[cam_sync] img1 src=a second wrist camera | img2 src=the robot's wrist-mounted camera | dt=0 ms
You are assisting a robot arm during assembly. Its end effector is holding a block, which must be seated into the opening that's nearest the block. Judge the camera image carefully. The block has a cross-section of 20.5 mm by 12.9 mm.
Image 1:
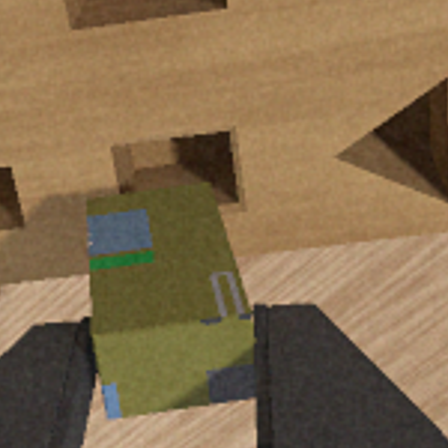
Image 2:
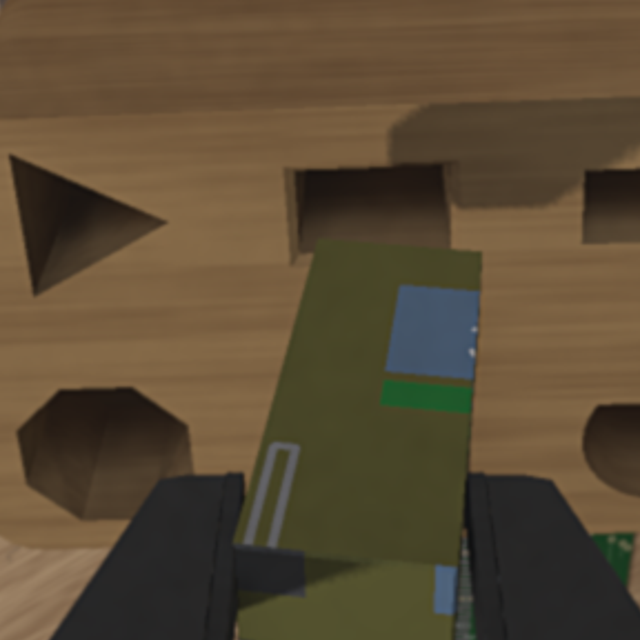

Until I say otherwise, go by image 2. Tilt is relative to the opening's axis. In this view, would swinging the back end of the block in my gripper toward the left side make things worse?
Yes

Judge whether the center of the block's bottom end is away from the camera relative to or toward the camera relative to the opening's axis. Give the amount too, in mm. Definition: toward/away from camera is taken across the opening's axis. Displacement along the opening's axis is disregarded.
Toward, 1 mm

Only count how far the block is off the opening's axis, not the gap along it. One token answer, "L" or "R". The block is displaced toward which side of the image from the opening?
R

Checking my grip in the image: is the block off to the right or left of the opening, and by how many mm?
Right, 3 mm

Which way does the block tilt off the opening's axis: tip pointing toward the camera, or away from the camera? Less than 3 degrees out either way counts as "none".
none

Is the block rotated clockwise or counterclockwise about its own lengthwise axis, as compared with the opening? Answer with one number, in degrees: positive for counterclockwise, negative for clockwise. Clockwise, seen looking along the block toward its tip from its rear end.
-2.3

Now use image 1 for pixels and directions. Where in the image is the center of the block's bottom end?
x=153, y=225

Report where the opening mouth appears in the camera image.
x=175, y=177

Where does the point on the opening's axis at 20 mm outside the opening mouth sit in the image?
x=169, y=223

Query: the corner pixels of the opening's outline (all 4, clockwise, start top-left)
x=109, y=148, x=229, y=133, x=239, y=205, x=123, y=220

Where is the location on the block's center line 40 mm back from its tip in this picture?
x=173, y=338

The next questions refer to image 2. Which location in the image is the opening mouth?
x=373, y=215

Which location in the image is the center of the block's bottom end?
x=399, y=285

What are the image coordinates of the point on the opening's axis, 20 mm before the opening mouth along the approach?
x=375, y=304

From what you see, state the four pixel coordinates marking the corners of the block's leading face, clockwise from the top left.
x=318, y=236, x=482, y=249, x=478, y=333, x=319, y=319

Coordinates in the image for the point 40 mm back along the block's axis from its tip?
x=356, y=536

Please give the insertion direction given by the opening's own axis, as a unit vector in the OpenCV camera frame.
[0.00, -0.40, 0.91]

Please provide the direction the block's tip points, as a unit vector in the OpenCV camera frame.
[0.14, -0.42, 0.90]

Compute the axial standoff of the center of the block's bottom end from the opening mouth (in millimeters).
18 mm

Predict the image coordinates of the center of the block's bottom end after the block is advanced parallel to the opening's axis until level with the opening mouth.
x=395, y=208

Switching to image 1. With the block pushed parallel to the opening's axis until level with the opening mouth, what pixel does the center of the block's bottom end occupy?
x=159, y=185

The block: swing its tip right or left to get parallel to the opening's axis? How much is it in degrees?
Right, 7.3 degrees

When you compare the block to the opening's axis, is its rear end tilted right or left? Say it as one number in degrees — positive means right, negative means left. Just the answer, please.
7.3
